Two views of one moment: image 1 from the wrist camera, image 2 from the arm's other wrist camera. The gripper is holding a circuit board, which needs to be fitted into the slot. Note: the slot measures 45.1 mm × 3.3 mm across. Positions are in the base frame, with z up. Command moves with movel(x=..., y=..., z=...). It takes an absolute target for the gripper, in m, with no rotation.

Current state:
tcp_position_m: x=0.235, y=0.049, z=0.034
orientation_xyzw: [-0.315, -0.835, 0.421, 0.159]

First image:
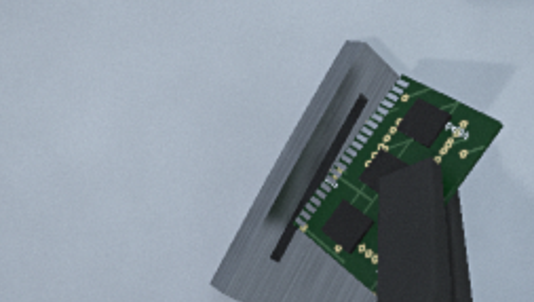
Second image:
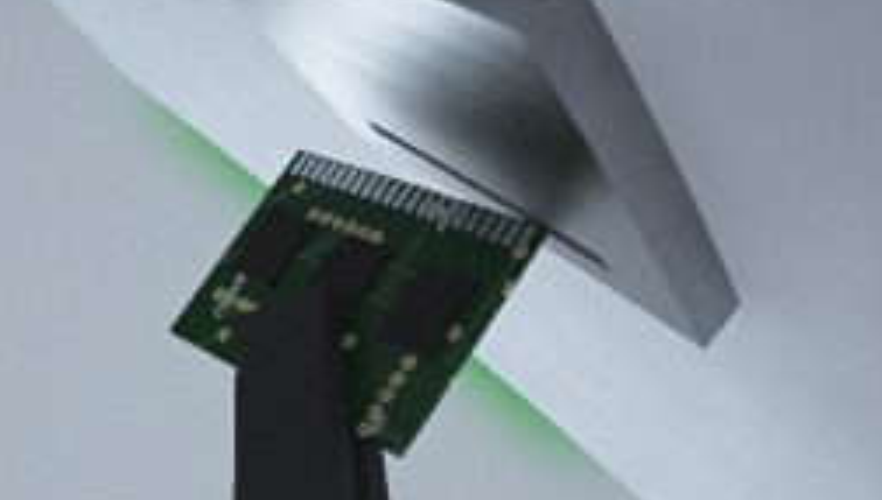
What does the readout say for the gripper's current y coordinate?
0.049

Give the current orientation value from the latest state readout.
[-0.315, -0.835, 0.421, 0.159]
